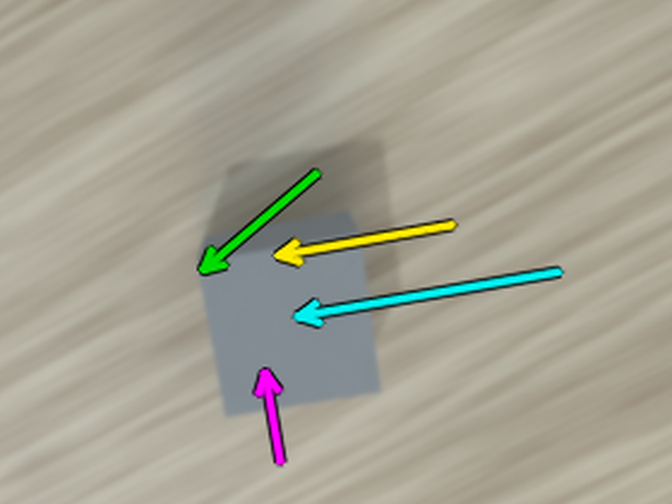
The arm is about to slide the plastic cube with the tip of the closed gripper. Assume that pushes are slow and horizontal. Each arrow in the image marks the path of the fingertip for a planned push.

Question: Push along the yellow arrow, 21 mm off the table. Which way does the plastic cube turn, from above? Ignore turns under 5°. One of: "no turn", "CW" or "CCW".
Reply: CCW

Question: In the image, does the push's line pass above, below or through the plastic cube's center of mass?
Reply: Above it

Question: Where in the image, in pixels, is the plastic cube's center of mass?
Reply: (288, 311)

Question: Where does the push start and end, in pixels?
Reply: From (452, 225) to (278, 255)
